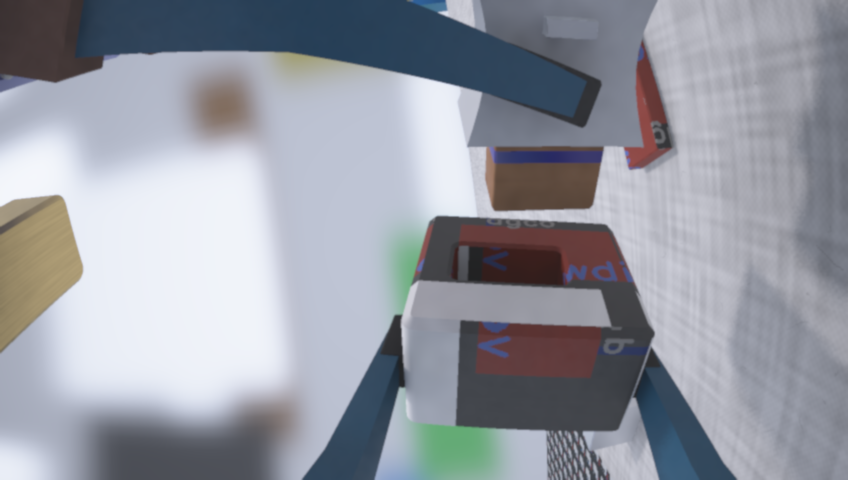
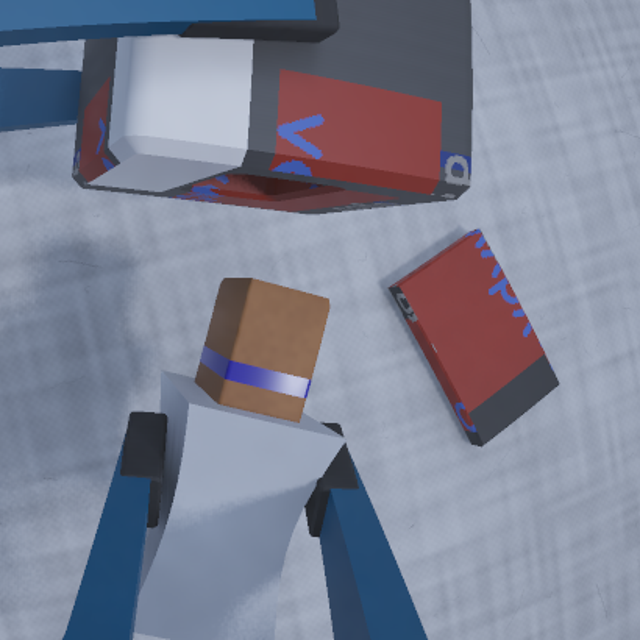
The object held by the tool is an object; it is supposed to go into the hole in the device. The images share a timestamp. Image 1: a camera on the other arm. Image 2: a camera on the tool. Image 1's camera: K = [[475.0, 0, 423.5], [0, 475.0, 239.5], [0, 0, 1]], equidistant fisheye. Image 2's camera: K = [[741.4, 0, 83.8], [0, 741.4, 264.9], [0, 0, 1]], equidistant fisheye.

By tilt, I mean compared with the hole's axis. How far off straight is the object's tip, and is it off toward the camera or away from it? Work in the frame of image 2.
3.3°, away from the camera
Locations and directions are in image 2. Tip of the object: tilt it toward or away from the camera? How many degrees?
Toward, 3.3°
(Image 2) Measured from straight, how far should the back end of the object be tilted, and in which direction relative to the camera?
3.3°, away from the camera
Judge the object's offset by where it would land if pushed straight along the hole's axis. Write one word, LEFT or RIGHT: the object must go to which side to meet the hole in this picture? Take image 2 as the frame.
LEFT
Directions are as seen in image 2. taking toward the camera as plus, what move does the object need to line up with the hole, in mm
+8.6 mm
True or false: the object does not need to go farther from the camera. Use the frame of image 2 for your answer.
True
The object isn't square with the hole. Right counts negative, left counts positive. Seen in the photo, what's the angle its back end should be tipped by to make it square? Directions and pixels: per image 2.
-8.7°
